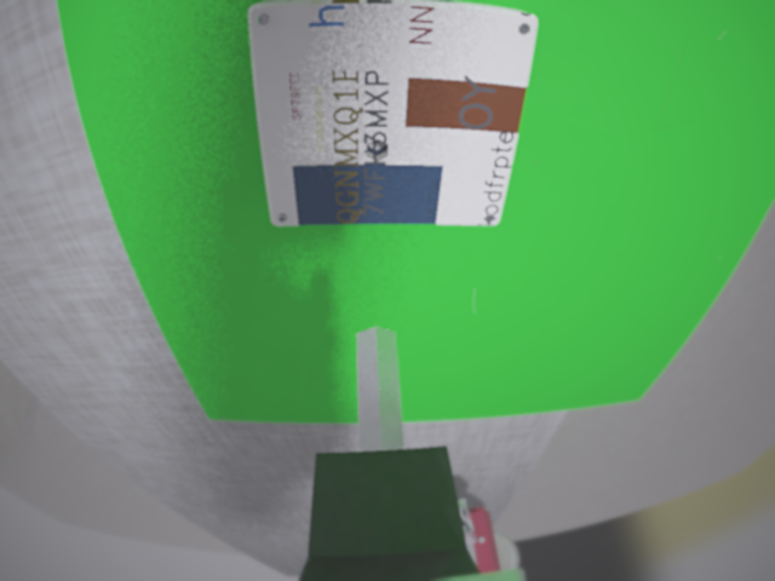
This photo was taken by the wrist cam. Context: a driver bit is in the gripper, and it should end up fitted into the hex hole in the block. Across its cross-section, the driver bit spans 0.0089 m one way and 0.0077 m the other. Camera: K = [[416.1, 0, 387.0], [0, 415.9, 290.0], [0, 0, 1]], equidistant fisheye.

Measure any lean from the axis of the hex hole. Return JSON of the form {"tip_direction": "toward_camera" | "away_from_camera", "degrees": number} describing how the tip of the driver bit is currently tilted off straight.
{"tip_direction": "toward_camera", "degrees": 10.3}
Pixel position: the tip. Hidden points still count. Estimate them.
x=376, y=336
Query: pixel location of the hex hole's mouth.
x=377, y=150
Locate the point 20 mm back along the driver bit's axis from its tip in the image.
x=380, y=430
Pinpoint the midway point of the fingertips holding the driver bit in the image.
x=384, y=490
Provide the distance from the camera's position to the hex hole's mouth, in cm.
15.9 cm
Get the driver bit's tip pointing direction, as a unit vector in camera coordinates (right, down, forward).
[-0.05, -0.81, 0.59]
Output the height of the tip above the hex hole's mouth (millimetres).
90 mm
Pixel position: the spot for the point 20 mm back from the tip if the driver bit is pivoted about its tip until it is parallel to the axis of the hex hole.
x=380, y=422
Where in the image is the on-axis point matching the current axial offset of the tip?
x=393, y=336
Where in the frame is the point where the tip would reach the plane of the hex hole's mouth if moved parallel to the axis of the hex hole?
x=368, y=149
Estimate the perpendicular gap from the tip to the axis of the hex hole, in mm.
3 mm
